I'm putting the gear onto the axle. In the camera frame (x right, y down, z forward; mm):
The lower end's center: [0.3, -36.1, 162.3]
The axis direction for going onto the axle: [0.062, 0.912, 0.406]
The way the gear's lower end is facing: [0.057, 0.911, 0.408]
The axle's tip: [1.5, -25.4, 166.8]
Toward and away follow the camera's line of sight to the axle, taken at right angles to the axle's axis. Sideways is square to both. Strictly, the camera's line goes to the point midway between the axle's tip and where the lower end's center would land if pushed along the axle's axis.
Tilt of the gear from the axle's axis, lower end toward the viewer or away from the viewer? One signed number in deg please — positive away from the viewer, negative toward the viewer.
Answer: 0.1

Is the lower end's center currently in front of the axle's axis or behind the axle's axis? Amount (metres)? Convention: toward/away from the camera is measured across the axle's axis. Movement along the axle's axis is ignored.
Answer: 0.0001 m behind

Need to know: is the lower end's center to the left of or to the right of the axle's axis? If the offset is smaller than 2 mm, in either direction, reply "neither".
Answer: neither

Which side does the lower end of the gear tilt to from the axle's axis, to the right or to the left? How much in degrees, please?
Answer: 0.3 deg left
